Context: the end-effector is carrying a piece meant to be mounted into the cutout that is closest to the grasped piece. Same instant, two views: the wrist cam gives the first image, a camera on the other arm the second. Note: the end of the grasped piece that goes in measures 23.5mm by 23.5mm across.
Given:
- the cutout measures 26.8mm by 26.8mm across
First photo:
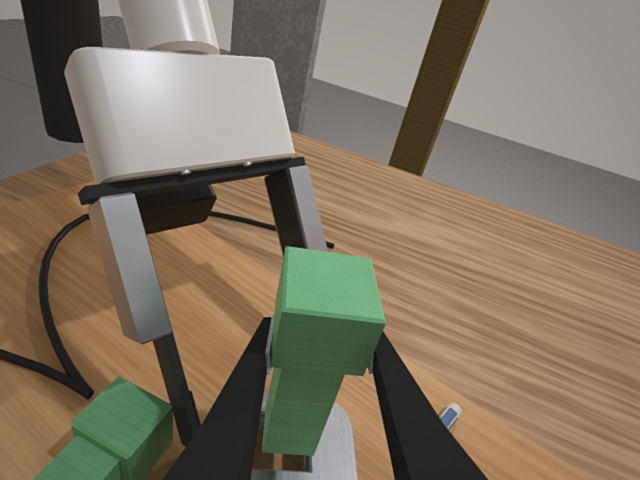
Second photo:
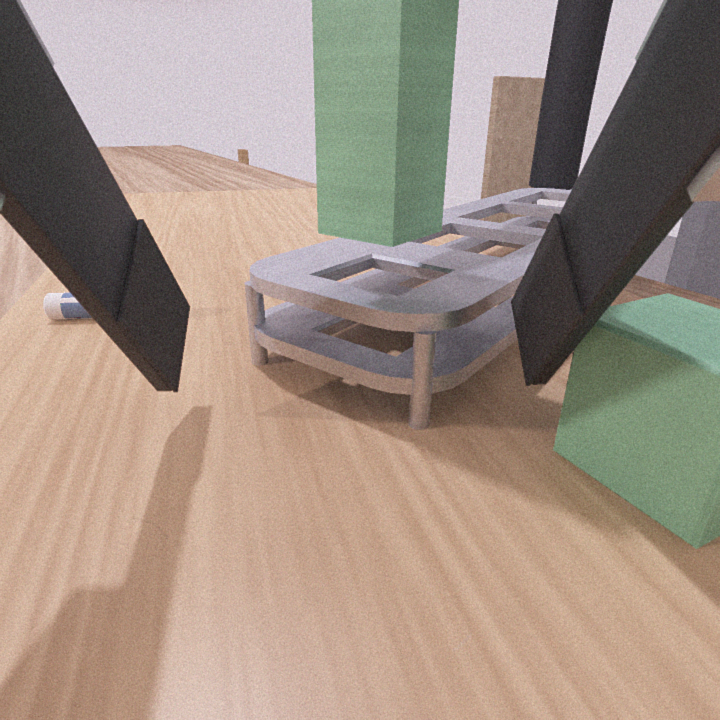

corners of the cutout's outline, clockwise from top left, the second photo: (313, 274), (372, 254), (451, 270), (397, 294)
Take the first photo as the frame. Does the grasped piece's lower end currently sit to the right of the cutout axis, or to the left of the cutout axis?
right
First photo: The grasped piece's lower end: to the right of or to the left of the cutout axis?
right
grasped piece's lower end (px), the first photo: (288, 428)
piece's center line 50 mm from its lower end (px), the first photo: (308, 362)
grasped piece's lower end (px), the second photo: (380, 232)
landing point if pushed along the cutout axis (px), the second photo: (379, 271)
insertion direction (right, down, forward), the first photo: [-0.20, 0.80, 0.56]
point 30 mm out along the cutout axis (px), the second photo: (387, 153)
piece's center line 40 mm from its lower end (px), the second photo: (385, 58)
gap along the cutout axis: 11 mm
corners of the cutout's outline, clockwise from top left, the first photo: (257, 412), (309, 416), (310, 470), (252, 467)
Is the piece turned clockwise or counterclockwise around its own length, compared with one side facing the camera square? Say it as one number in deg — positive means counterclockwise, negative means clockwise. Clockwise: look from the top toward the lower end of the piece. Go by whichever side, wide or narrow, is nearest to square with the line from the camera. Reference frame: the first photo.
14.1
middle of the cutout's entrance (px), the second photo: (383, 272)
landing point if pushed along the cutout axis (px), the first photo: (285, 440)
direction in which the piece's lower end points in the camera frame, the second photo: [-0.01, 0.90, 0.43]
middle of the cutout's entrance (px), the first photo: (282, 440)
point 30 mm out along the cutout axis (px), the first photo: (292, 405)
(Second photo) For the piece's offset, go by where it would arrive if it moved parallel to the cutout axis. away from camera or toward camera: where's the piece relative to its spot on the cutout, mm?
away from camera, 1 mm
